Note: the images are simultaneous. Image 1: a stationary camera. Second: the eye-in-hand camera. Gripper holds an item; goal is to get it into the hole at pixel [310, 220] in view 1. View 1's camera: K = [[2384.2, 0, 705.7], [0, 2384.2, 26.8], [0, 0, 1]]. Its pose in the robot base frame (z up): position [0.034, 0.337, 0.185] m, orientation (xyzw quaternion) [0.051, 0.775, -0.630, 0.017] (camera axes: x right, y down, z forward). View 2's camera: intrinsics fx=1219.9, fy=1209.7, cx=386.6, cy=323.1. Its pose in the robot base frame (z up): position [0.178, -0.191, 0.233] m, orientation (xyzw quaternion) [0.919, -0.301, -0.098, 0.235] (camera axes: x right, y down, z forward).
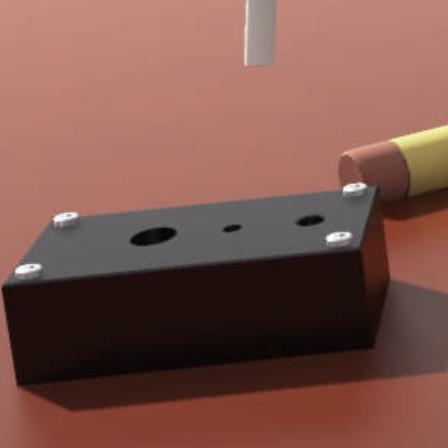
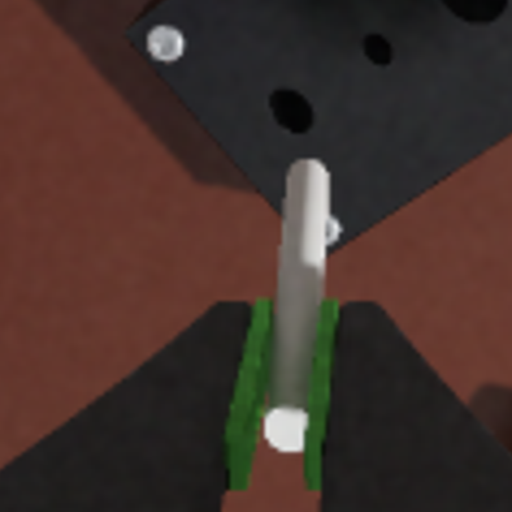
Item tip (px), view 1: x=259, y=65
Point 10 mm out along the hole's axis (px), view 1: x=305, y=181
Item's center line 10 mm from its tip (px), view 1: x=261, y=24
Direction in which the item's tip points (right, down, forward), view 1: [-0.03, 1.00, -0.04]
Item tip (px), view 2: x=307, y=181
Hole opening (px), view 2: x=291, y=112
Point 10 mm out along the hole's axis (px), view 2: x=284, y=132
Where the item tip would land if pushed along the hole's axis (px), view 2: x=329, y=94
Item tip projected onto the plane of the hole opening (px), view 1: x=280, y=221

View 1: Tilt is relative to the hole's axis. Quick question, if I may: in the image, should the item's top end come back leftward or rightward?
It should come back 9° leftward.

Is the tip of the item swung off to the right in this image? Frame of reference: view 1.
No.

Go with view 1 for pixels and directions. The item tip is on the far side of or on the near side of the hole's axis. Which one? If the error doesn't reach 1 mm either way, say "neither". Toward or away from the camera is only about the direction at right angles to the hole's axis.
Far side

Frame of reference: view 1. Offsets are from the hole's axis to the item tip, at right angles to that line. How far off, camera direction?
2.4 mm too far from the camera.

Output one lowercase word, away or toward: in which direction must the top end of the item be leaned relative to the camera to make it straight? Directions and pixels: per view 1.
toward

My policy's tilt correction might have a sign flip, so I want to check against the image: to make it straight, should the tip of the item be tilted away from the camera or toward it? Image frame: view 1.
The tip should be tilted away from the camera.

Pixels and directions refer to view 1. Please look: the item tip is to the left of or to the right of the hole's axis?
Left

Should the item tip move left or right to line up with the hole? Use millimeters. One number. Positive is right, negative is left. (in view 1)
7.4

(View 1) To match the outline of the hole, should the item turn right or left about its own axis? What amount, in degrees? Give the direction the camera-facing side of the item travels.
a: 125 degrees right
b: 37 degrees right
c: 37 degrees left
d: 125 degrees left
b
